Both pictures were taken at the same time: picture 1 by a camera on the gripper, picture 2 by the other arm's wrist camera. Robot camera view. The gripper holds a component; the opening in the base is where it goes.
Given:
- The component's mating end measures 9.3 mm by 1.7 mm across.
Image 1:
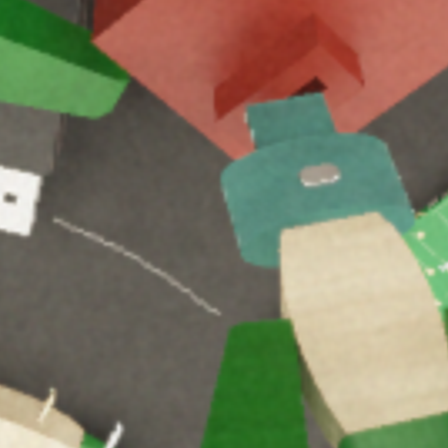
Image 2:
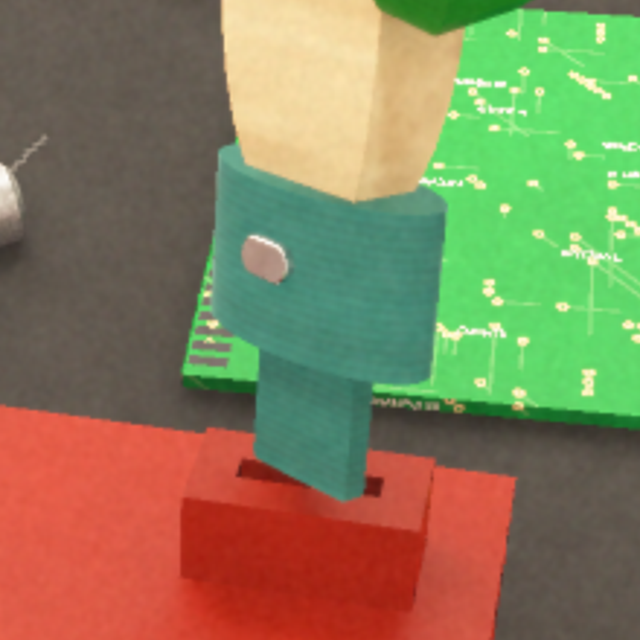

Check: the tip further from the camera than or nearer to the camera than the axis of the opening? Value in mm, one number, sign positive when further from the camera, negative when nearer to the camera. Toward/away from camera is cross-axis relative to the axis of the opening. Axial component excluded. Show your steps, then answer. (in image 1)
Image 1: tip at x=283, y=103, opening at x=290, y=105
Image 2: tip at x=307, y=477, opening at x=309, y=477
Let g be the gap along the axis, d the offset away from image 1's camera, and s the offset to the right in image 1
s ≈ -0.7 mm
In image 1 it looks -0.3 mm out along the axis: 0.59 g + 0.81 d = -0.3
In image 2 it looks -0.2 mm across the axis (right is positive): 0.67 d - 0.74 s = -0.2
Solving: g = 1.0 mm, d = -1.1 mm
=> -1.1
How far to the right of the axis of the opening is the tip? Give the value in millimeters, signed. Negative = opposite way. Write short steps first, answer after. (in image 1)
Tip at x=283, y=103, opening at x=290, y=105
Gap along the axis ≈ 1.0 mm
Pushed straight in, it lands at x=282, y=98
Its miss has a component of 6.4 px to the left
Scale that way ≈ 8.6 px/mm
Offset = 6.4 / 8.6 = 0.7 mm
=> -0.7
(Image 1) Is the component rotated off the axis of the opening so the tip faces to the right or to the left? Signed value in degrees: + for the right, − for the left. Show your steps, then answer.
Tip at x=283, y=103
30 mm back along its center line: x=354, y=307
If it were straight, that would be at x=306, y=282
The difference has a component of 43.8 px to the right
At about 10.07 px/mm, that's 43.8 / 10.07 = 4.3 mm
Its tail end leans asin(4.3 / 30) = 8° that way, so its tip points to the left
=> -8
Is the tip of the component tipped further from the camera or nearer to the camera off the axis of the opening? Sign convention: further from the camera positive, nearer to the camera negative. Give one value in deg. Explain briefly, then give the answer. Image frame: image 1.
Tip at x=283, y=103
30 mm back along its center line: x=354, y=307
If it were straight, that would be at x=306, y=282
The difference has a component of 37.1 px further from the camera
At about 7.13 px/mm, that's 37.1 / 7.13 = 5.2 mm
Its tail end leans asin(5.2 / 30) = 10° that way, so its tip points nearer to the camera
=> -10
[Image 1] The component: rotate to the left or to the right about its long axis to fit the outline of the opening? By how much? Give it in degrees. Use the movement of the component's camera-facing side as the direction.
40° left
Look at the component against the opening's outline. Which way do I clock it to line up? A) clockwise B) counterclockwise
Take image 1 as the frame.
B
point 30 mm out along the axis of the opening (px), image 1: x=314, y=282
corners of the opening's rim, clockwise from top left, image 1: x=252, y=123, x=316, y=76, x=328, y=87, x=265, y=134
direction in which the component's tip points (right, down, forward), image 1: [-0.27, -0.72, 0.64]
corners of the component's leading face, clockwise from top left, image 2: x=255, y=458, x=273, y=453, x=360, y=497, x=342, y=502
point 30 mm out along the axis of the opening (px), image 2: x=335, y=65
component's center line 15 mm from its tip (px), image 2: x=322, y=261
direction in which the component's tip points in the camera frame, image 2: [-0.04, 0.92, 0.40]
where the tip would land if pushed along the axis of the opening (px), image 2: x=306, y=488
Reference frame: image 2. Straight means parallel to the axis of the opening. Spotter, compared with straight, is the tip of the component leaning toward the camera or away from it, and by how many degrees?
Toward the camera, 13°
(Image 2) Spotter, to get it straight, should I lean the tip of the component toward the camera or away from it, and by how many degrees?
Away from the camera, 13°
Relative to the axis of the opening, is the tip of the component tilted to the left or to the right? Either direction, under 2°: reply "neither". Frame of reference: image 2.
neither
